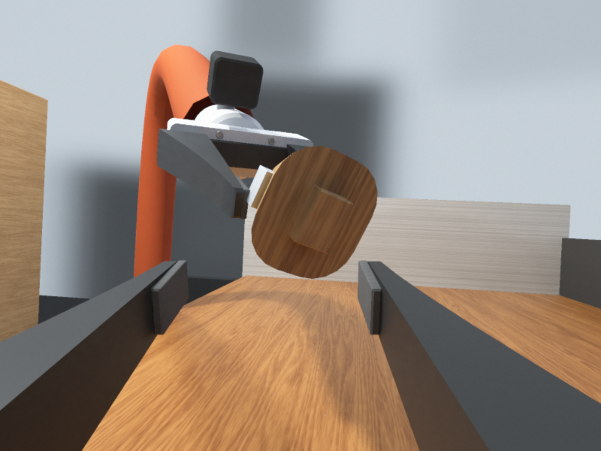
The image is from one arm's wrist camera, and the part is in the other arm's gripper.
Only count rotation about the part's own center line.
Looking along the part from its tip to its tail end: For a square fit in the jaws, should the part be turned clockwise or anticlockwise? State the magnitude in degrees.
Anticlockwise, 17°

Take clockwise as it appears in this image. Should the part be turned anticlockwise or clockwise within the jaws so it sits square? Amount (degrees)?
Anticlockwise, 17°

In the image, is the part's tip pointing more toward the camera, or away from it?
Toward
